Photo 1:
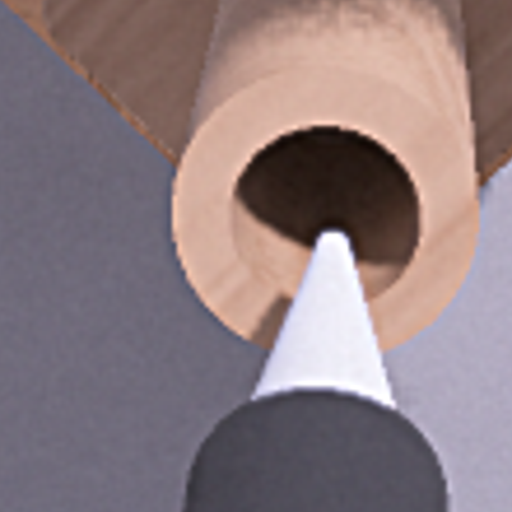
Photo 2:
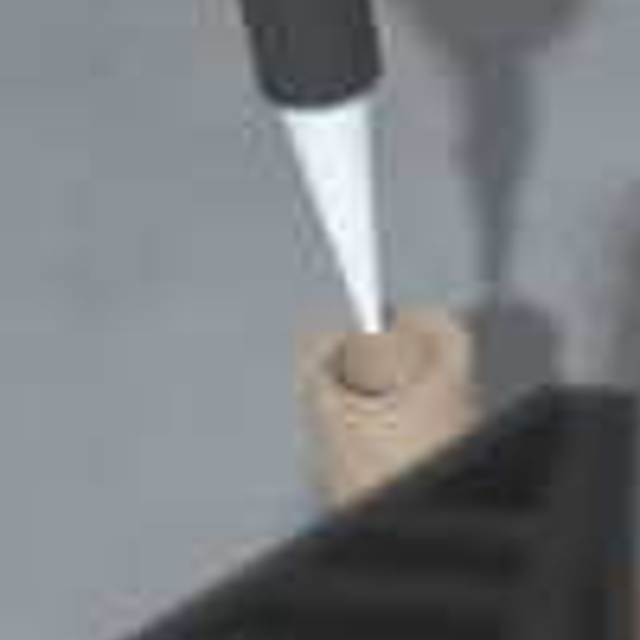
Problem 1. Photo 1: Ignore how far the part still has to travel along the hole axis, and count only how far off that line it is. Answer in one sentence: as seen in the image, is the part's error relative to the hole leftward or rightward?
Its error is rightward.
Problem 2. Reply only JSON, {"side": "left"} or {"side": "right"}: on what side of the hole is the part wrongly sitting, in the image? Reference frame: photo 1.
{"side": "right"}
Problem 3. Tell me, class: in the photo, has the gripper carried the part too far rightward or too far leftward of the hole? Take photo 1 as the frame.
It has carried it too far rightward.
